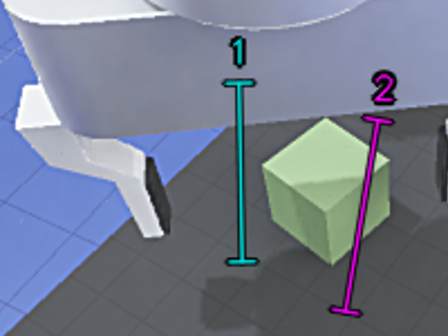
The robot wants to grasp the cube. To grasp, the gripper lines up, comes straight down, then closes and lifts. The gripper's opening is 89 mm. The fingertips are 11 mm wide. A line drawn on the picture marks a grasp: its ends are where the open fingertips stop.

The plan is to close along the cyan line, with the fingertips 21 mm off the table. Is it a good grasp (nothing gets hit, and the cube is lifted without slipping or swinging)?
No
